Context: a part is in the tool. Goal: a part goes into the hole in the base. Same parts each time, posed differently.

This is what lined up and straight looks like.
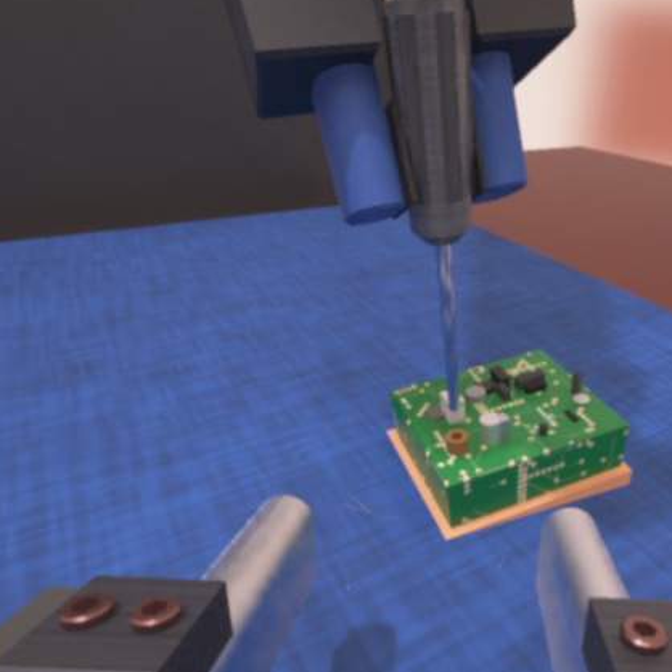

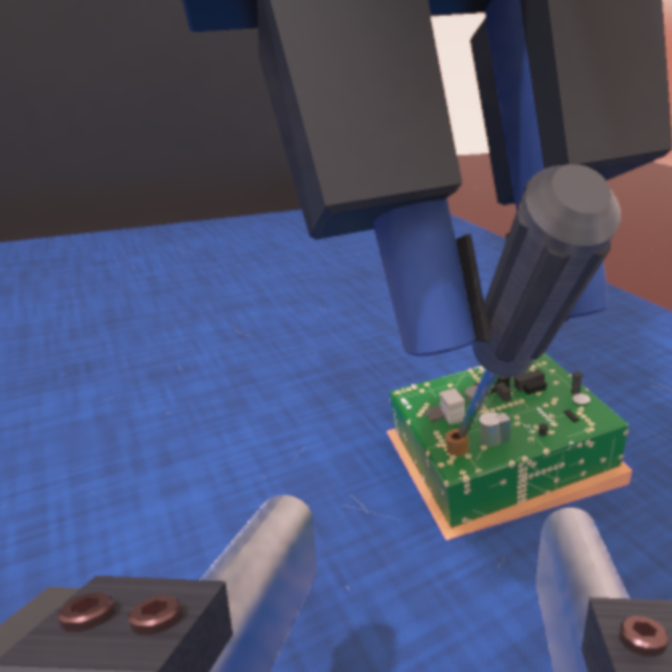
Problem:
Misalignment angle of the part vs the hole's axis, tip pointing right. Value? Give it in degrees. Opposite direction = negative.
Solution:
-11.1
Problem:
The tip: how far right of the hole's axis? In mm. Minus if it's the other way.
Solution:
+2.0
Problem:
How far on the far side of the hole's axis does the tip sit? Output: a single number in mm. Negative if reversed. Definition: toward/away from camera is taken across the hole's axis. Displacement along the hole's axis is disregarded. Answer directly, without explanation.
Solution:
-0.1
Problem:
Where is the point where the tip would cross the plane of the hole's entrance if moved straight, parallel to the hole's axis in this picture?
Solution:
[463, 435]

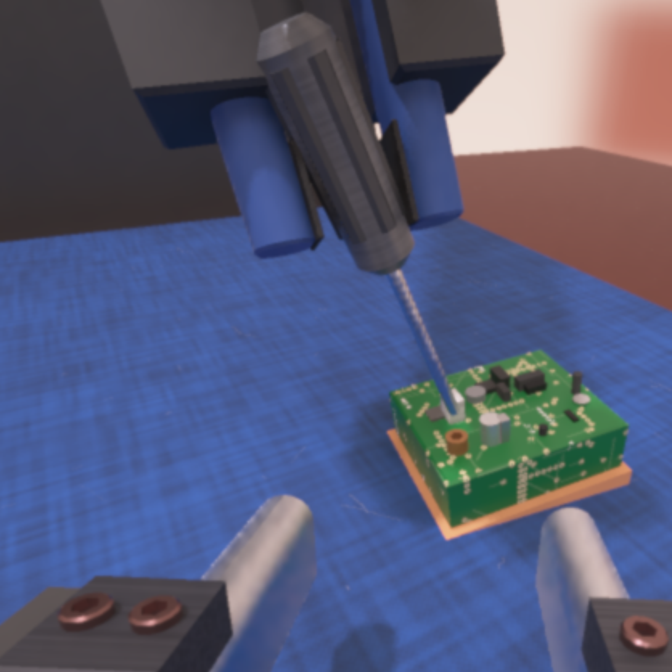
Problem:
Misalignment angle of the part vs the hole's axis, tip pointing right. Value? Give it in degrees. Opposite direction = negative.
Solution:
+14.8
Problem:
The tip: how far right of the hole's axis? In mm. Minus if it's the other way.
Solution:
-0.1
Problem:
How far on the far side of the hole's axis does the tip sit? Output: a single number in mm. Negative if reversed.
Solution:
+0.1
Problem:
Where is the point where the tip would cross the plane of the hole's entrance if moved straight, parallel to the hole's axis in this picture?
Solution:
[456, 435]

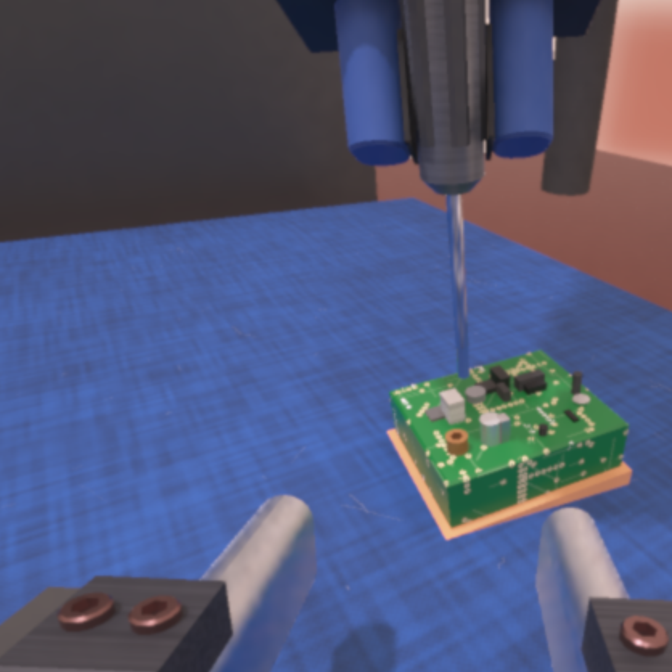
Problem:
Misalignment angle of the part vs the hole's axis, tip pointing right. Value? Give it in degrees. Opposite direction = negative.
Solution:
0.0
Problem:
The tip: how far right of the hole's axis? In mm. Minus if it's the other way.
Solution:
+3.3
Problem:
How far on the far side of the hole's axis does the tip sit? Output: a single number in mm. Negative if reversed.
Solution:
+1.3
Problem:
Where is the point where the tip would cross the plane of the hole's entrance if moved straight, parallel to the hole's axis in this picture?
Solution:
[466, 432]

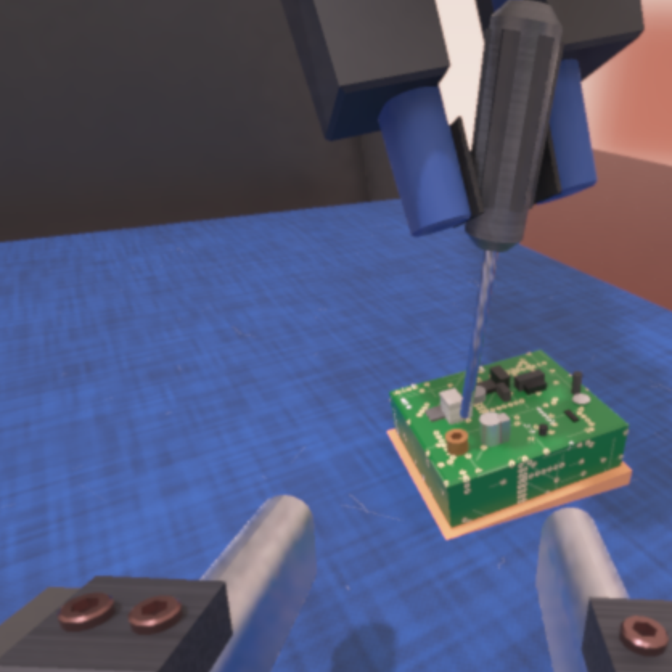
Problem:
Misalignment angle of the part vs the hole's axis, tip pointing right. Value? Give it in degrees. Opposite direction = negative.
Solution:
-10.5
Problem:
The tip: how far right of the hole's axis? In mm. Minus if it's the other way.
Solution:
+3.1
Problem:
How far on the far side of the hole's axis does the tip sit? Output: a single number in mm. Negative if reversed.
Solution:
-0.7
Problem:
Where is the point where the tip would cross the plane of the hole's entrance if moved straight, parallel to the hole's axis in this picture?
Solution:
[466, 436]

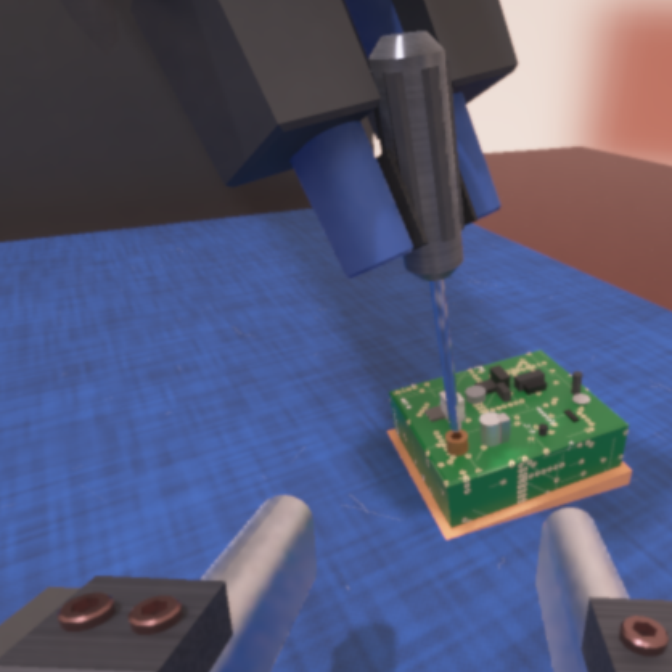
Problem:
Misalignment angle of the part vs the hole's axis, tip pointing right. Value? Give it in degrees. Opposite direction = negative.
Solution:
+2.5
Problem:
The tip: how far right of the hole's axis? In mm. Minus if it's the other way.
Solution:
-0.1
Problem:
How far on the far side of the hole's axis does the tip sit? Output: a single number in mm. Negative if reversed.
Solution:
0.0
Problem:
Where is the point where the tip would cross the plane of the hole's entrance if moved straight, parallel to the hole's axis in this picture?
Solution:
[456, 436]

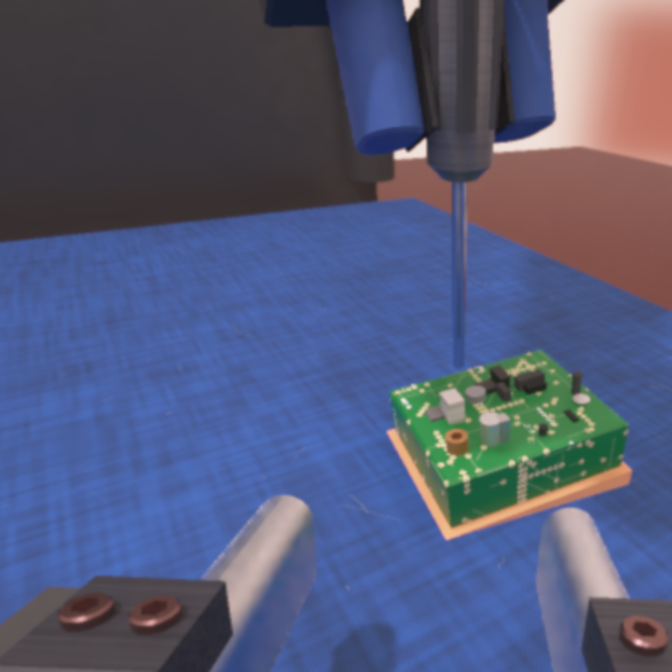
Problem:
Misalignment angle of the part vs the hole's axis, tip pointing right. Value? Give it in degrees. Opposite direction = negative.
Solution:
-3.3
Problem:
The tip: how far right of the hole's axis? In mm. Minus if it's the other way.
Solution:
+2.1
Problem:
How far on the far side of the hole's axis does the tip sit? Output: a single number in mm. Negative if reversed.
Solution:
+2.6
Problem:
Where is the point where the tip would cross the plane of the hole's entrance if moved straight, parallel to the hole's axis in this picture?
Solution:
[462, 430]

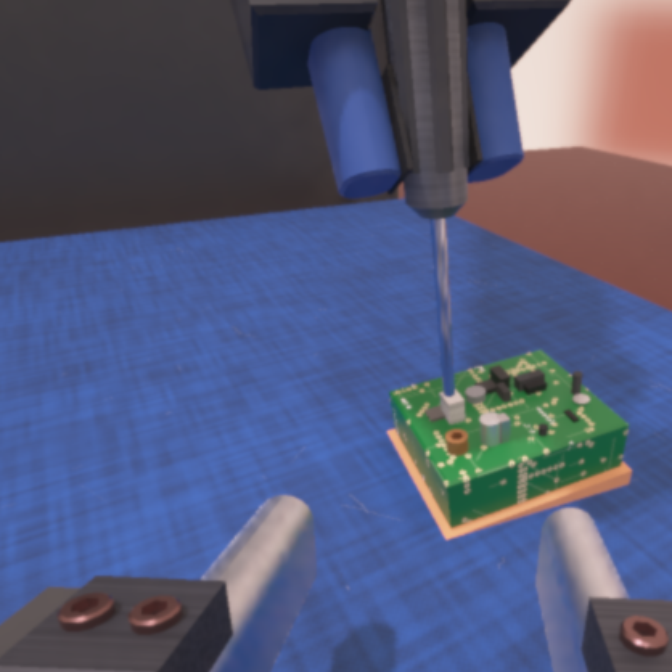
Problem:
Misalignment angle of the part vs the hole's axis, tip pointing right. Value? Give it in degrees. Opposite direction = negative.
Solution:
-0.7
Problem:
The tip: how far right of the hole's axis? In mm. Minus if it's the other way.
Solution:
-1.3
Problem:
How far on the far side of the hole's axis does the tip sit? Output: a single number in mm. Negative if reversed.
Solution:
+0.1
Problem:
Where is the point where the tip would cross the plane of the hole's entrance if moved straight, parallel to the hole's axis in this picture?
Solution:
[452, 436]
